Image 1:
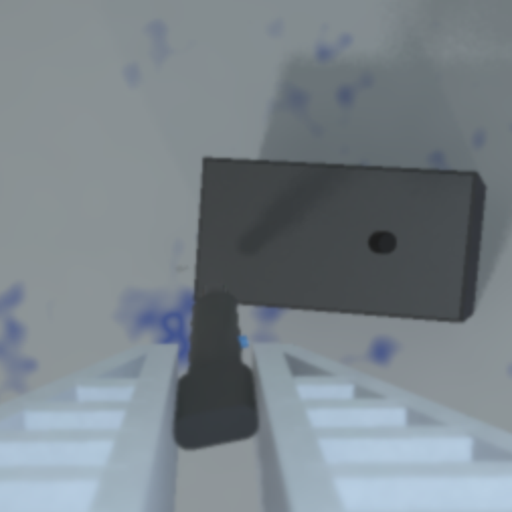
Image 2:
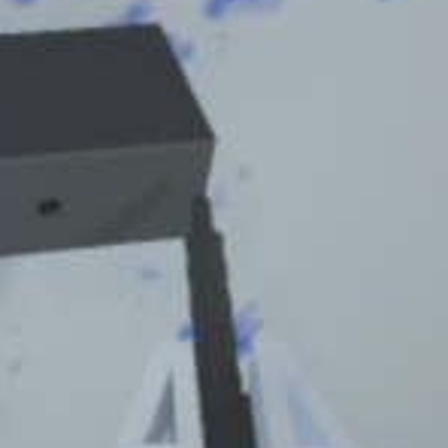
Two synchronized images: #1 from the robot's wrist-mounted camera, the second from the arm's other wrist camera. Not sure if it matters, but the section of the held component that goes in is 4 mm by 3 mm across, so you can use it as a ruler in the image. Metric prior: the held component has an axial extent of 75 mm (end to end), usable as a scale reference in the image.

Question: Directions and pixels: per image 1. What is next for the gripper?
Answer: Tilt the held component's tail end 14 degrees left and 10 degrees toward the top of the picture, pivoting on its leading end. Twist it 15 degrees clockwise, as seen from its tail end. Shift the held component 25.4 mm right and 7.5 mm toward the top of the picture. Then slide it straight in.
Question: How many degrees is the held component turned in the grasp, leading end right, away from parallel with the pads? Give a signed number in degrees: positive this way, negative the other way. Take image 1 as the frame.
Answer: 0
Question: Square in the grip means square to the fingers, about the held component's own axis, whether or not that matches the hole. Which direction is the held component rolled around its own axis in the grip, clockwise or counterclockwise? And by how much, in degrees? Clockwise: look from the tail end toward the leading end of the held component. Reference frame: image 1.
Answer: 12 degrees counterclockwise
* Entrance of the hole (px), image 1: [382, 242]
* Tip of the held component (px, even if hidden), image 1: [214, 289]
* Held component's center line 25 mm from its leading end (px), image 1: [214, 322]
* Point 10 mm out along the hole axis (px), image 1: [374, 241]
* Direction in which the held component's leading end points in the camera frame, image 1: [-0.01, -0.30, 0.96]
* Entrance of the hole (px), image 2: [48, 207]
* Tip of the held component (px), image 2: [199, 196]
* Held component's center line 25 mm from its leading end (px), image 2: [207, 276]
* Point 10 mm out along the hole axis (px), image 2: [60, 243]
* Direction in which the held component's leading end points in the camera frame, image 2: [0.03, -0.64, 0.76]
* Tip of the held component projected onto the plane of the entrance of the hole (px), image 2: [181, 156]
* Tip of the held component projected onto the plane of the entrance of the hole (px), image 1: [231, 288]
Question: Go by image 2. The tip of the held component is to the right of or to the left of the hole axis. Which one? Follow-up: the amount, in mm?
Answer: 26.5 mm right
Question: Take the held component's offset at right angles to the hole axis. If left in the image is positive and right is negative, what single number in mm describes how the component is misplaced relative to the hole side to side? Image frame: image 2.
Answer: -26.5 mm
